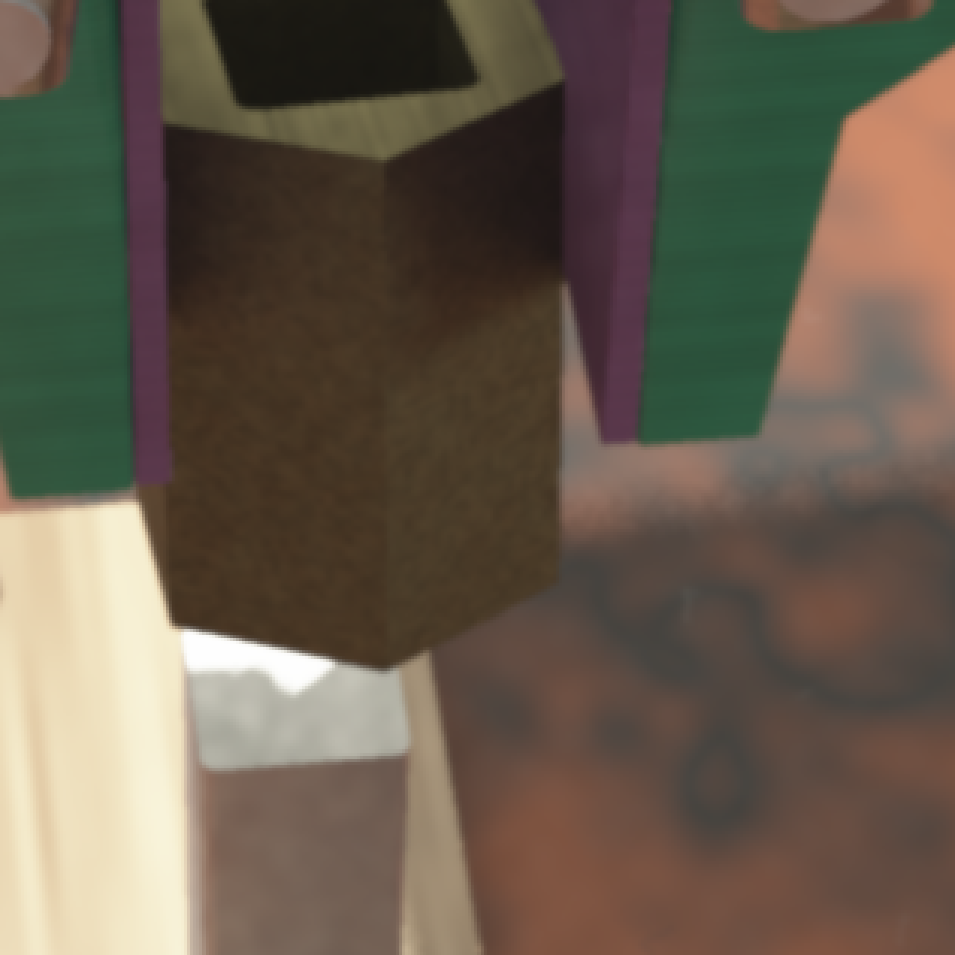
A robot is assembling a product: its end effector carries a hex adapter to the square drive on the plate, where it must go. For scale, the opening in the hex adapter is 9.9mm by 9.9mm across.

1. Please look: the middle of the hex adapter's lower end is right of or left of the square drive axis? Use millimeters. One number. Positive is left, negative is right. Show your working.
Bottom at [344, 545], square drive at [294, 677]
Gap along the axis ≈ 14.2 mm
Pushed straight on, it lands at [340, 741]
Its miss has a component of 46.4 px right
Scale that way ≈ 22.07 px/mm
Offset = 46.4 / 22.07 = 2.1 mm
=> -2.1
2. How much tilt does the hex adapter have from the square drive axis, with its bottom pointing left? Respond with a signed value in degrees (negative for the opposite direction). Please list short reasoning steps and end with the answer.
Bottom at [344, 545]
20 mm back along its center line: [339, 147]
If it were straight, that would be at [351, 235]
The difference has a component of 12.5 px left
At about 24.76 px/mm, that's 12.5 / 24.76 = 0.5 mm
Its upper end leans asin(0.5 / 20) = 1° that way, so its bottom points right
=> -1
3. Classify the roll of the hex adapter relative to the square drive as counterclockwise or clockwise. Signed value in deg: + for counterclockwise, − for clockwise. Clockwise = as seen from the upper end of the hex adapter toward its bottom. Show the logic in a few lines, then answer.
Across its bottom, its midline runs from [153, 566] to [534, 524]
Matched to the square drive, that would run from [151, 559] to [536, 530]
So it's rolled about 3° counterclockwise
=> 3
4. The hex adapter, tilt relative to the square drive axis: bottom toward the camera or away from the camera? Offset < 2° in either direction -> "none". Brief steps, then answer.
Bottom at [344, 545]
20 mm back along its center line: [339, 147]
If it were straight, that would be at [351, 235]
The difference has a component of 100.8 px away from the camera
At about 18.21 px/mm, that's 100.8 / 18.21 = 5.5 mm
Its upper end leans asin(5.5 / 20) = 16° that way, so its bottom points toward the camera
=> toward
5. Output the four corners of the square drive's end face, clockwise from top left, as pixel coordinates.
[180, 604], [384, 587], [412, 753], [202, 771]
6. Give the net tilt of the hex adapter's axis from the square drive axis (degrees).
16°
